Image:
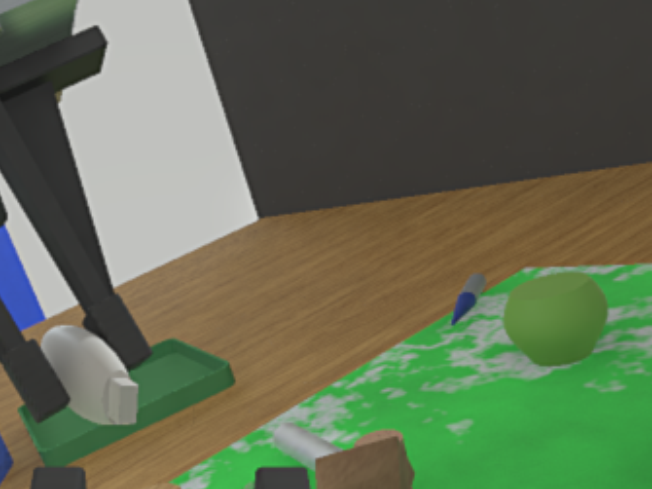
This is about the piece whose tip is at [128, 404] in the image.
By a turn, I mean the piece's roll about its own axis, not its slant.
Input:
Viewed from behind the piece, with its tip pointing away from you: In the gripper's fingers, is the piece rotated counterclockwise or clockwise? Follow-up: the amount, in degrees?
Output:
counterclockwise, 28.0°

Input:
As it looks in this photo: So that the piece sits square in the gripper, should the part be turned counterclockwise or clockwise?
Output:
counterclockwise

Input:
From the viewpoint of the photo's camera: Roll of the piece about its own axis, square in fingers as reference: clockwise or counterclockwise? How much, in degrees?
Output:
clockwise, 28.0°

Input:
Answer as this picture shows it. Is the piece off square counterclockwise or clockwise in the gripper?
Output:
clockwise
